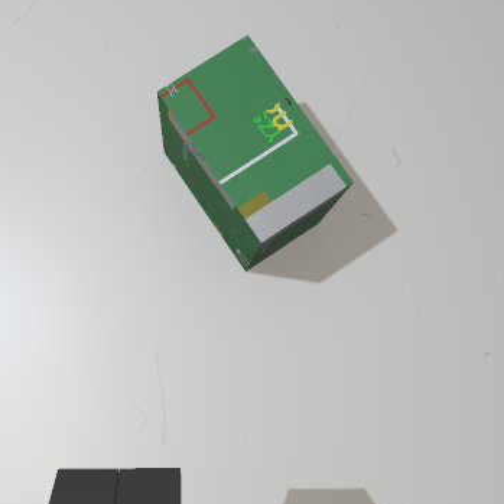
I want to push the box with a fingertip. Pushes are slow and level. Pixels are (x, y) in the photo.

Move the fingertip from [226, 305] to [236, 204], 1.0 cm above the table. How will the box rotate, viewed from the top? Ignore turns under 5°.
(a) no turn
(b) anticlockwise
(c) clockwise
b
